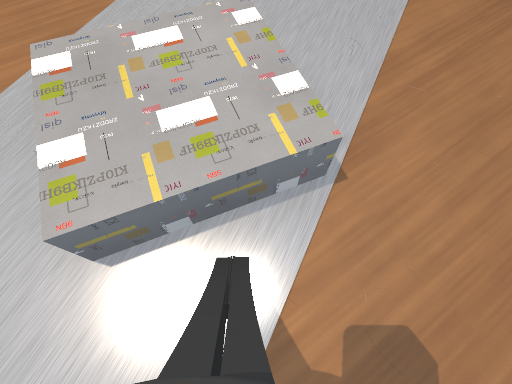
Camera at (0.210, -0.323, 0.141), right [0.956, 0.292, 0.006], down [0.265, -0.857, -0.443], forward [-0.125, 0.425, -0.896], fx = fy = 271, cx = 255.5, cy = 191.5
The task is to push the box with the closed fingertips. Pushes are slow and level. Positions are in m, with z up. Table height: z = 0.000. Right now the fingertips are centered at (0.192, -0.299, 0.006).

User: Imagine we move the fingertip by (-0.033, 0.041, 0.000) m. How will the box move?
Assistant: It slides along with almost no turn.

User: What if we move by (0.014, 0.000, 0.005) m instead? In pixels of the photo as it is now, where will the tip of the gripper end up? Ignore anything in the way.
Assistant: (261, 270)

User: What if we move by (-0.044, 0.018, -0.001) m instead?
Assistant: (167, 208)

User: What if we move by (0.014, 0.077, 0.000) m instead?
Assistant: (296, 147)
